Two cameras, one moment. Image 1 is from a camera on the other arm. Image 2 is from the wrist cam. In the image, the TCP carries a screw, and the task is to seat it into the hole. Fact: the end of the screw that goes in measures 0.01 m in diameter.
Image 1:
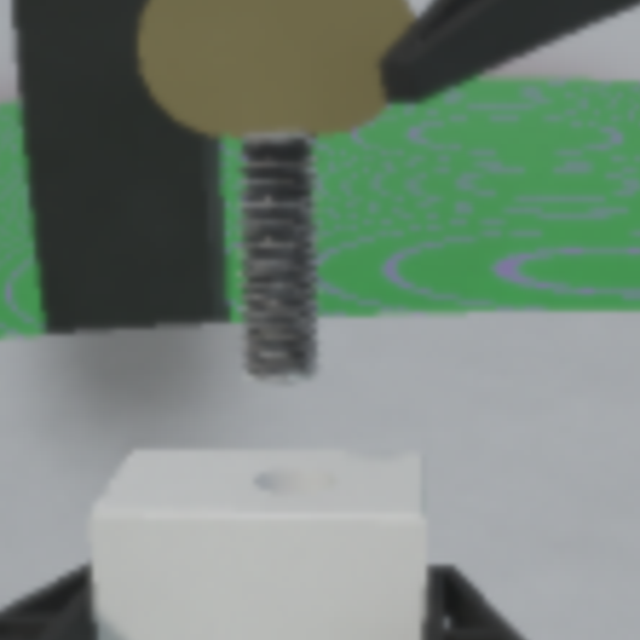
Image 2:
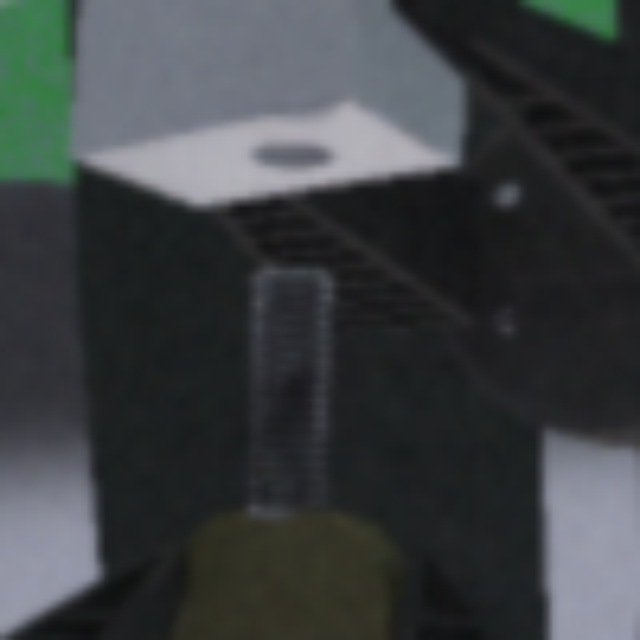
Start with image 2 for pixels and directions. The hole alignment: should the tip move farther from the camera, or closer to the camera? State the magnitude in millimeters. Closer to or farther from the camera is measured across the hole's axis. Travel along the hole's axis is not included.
closer, 3.6 mm
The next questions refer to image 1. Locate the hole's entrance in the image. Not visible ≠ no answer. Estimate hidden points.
x=294, y=480
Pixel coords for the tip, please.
x=280, y=374
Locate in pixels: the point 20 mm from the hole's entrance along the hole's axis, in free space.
x=294, y=328
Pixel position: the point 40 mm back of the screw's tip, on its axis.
x=278, y=48
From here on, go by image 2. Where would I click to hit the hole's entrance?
x=292, y=156
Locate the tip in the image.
x=292, y=277
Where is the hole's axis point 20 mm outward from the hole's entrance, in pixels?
x=287, y=311
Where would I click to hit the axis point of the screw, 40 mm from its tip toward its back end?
x=284, y=596
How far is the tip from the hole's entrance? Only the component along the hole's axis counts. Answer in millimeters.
14.8 mm
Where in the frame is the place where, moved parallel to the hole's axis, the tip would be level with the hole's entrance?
x=296, y=164
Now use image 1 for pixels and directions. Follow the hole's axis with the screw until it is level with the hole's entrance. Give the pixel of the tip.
x=280, y=488
